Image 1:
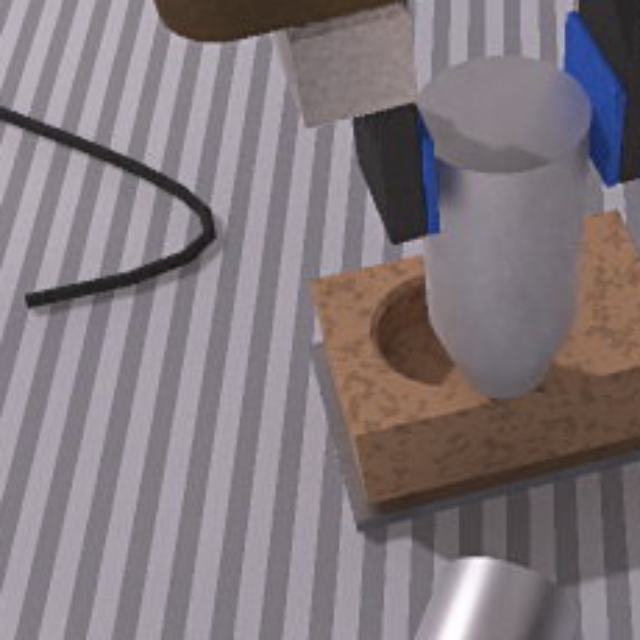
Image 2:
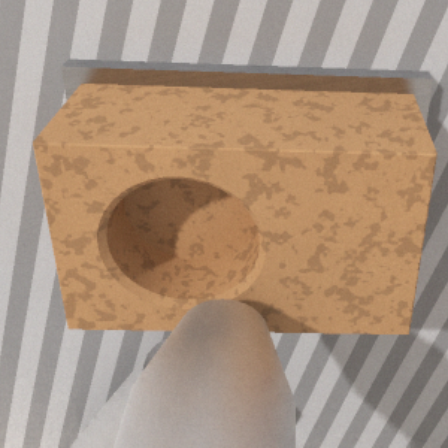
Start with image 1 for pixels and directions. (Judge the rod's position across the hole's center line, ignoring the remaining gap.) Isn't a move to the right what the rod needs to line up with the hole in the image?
No

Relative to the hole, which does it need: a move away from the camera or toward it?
away

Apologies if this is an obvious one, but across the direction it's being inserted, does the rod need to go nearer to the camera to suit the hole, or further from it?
further
